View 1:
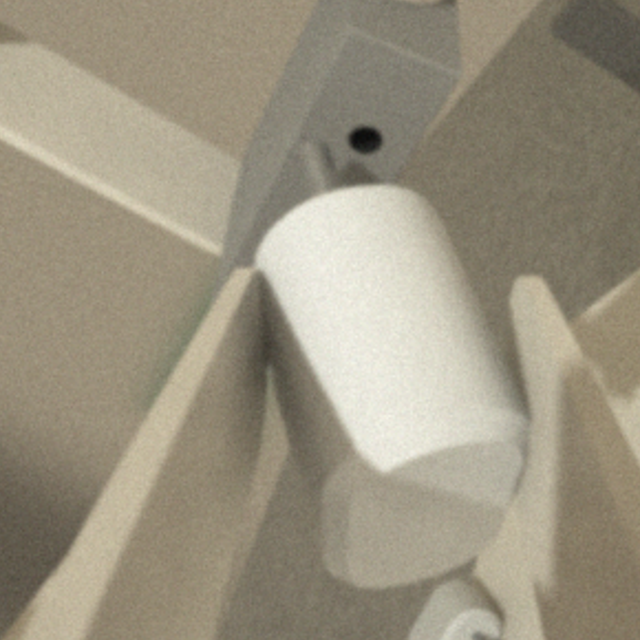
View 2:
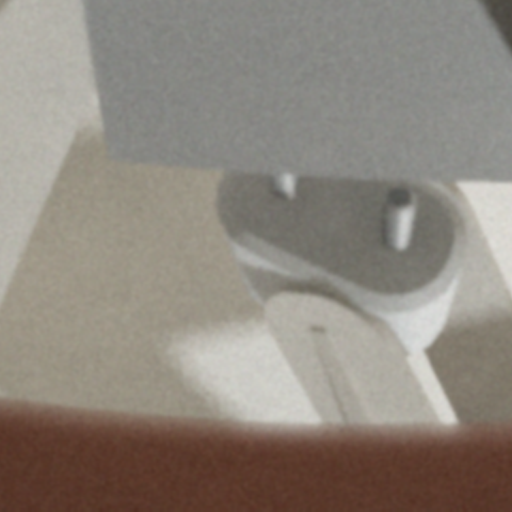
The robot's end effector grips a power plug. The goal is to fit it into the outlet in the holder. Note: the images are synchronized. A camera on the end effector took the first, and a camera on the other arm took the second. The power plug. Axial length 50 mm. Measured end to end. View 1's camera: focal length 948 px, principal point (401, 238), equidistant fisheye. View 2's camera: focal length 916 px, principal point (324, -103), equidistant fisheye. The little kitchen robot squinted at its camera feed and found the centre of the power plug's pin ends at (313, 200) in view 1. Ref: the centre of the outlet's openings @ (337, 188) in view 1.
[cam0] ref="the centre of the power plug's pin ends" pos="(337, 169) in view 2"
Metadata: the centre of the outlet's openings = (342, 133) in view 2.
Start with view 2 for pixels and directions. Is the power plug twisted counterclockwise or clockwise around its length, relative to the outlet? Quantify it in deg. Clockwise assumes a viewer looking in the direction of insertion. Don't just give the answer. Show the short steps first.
Across its tip, its midline runs from (264, 136) to (413, 203)
Matched to the outlet, that would run from (254, 166) to (421, 172)
So it's rolled about 24° counterclockwise
So: Counterclockwise, 24°
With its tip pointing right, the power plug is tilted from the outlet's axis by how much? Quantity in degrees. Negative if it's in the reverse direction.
-2
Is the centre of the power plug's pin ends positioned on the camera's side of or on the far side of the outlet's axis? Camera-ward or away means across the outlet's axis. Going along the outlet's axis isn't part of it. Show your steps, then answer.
View 2: tip at (337, 169), outlet at (342, 133)
View 1: tip at (313, 200), outlet at (337, 188)
Let g be the gap along the axis, d the offset away from view 2's camera, and s the offset to the right in view 2
s ≈ -0.4 mm
In view 2 it looks 5.2 mm out along the axis: 0.74 g - 0.67 d = 5.2
In view 1 it looks -3.3 mm across the axis (right is positive): 0.93 d + 0.36 s = -3.3
Solving: g = 4.0 mm, d = -3.4 mm
So: Camera's side
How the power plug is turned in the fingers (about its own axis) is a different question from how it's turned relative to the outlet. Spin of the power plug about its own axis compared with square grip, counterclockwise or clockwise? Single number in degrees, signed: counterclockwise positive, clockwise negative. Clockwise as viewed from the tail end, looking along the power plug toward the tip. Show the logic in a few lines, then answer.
Across its tip, its midline runs from (264, 136) to (413, 203)
Square in the fingers, that would run from (265, 135) to (413, 204)
So it's rolled about 1° clockwise
So: -1
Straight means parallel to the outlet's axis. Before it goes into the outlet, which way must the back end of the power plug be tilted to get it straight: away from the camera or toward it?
The back end must be tilted 20° toward the camera.
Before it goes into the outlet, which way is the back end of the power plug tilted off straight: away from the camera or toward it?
The back end is tilted 20° away from the camera.
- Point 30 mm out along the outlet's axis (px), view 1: (323, 347)
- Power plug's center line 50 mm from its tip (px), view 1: (429, 522)
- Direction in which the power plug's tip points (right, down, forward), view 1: [-0.31, -0.73, 0.61]
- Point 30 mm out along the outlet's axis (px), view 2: (337, 268)
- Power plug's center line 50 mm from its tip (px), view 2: (342, 282)
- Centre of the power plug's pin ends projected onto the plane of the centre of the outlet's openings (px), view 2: (338, 149)
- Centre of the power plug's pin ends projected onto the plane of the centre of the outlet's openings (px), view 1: (315, 182)
